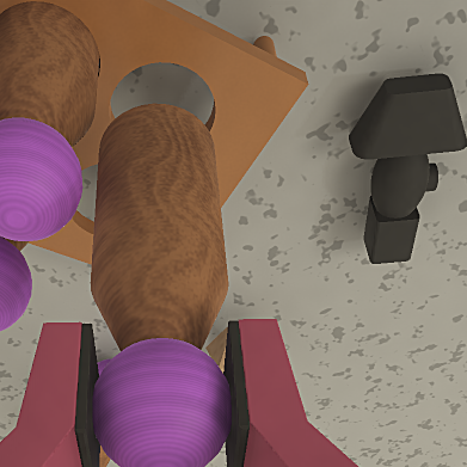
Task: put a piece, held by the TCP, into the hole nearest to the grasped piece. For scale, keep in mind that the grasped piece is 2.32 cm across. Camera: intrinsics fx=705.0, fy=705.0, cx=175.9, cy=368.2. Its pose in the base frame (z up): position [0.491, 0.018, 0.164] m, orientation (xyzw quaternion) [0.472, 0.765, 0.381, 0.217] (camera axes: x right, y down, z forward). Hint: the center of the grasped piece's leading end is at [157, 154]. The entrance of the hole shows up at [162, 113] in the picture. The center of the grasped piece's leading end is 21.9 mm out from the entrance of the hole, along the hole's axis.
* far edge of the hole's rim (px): [163, 158]
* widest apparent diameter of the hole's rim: 106 px
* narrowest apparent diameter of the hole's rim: 95 px
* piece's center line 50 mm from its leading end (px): [160, 346]
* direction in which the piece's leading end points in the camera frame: [-0.03, -0.79, 0.62]
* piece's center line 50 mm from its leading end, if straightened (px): [160, 346]
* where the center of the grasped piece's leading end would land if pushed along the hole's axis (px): [155, 94]
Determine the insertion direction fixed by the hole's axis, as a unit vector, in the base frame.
[0.00, 0.00, -1.00]
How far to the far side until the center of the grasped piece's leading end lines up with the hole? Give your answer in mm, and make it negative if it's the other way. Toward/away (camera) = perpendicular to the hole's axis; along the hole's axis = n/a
4.5
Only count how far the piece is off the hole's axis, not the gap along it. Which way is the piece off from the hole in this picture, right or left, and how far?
Left, 1.4 mm
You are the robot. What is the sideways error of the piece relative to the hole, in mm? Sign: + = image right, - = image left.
-1.4 mm
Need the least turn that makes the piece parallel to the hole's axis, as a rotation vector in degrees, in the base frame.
[0, 0, 0]
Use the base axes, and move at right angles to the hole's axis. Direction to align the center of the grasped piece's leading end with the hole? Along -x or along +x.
+x
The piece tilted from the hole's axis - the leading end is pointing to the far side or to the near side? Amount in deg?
0 deg
